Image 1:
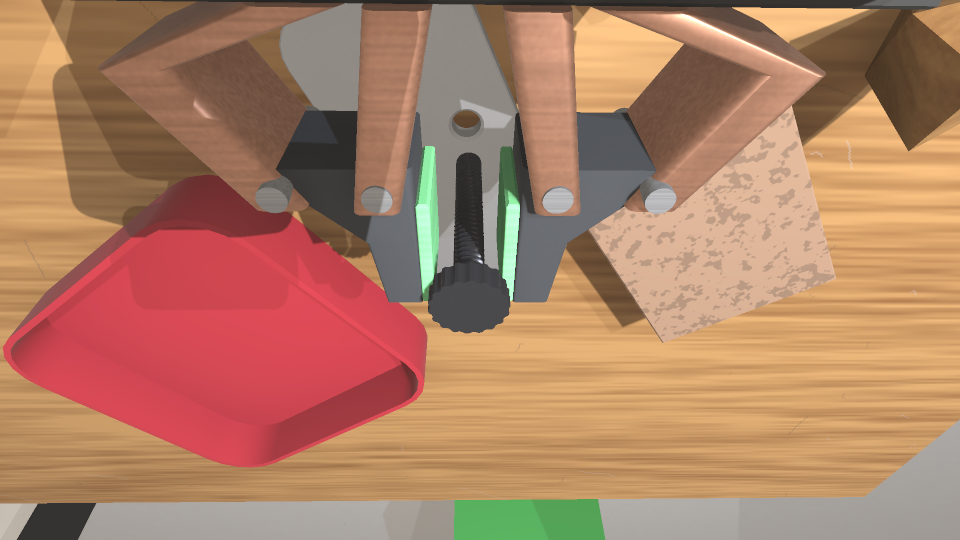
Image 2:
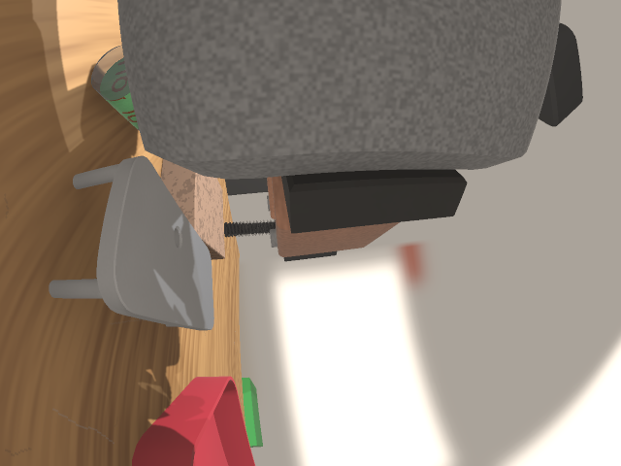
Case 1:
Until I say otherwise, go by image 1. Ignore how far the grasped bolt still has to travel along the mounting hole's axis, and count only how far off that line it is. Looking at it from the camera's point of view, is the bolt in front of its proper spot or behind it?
front

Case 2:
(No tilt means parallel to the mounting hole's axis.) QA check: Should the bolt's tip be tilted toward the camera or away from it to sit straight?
The tip should be tilted 2.8° away from the camera.
